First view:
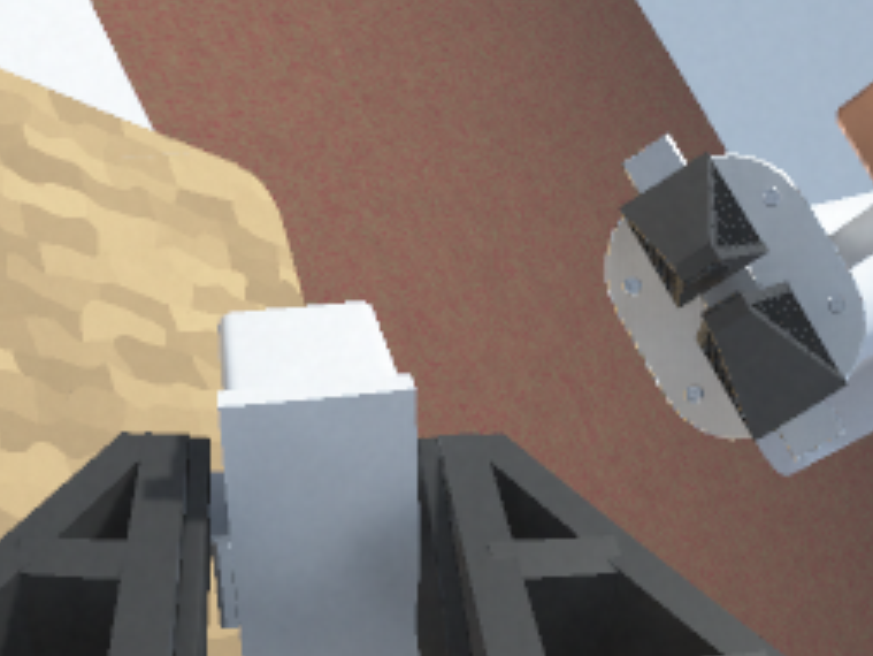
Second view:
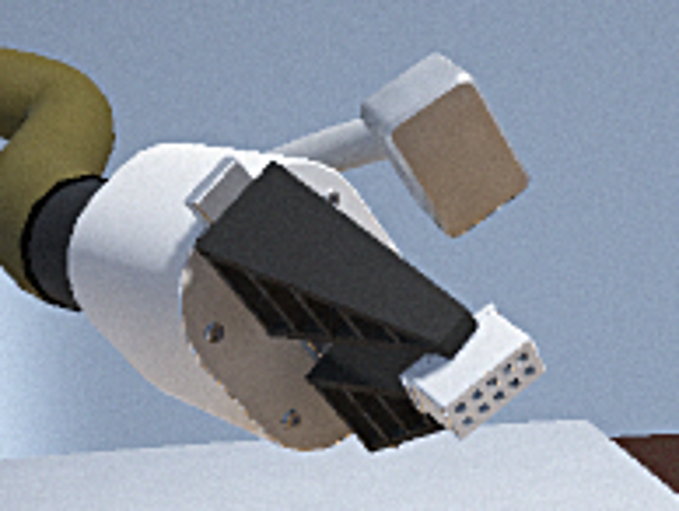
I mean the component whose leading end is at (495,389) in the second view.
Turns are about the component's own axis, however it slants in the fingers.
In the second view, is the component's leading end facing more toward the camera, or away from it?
Toward
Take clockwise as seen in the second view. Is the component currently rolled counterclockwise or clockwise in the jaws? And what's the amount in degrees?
Clockwise, 4.6°
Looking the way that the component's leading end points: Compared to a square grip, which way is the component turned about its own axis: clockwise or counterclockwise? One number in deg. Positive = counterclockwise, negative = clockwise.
4.6
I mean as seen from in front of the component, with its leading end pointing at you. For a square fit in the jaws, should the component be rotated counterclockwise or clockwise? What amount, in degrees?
Counterclockwise, 4.6°
